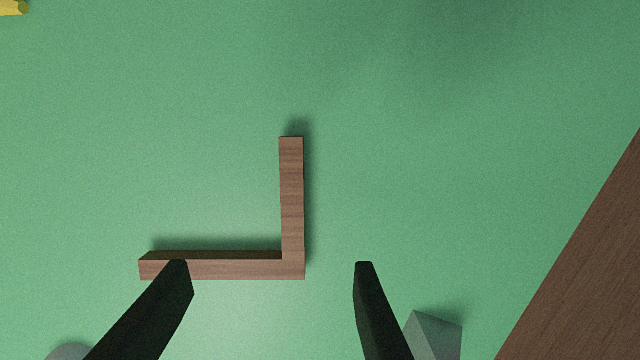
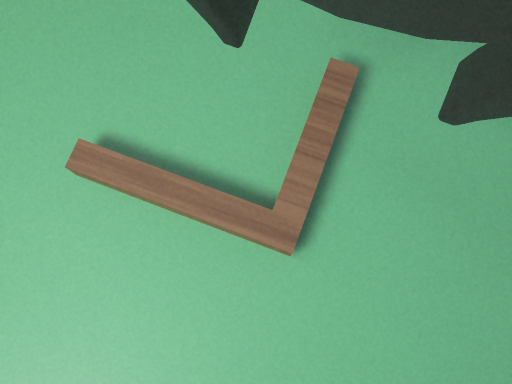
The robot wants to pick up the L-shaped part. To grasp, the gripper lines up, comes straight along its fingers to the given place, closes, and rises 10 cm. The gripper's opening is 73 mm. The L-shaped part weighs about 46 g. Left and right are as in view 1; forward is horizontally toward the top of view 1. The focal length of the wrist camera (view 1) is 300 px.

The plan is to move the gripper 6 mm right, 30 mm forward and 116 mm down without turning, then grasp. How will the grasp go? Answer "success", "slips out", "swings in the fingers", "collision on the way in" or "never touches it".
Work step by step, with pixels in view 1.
Open fingertips: [255, 169] and [345, 170]
Their height above the table: 5 mm
Way in: clear.
The fingers overlap it by 17 mm from their tips.
Width at the pads: 19 mm
Once gripped, the pads press on it head-on.
Weight: about 46 g
Center of mass: [252, 237]
The pads can hold that.
Answer: success
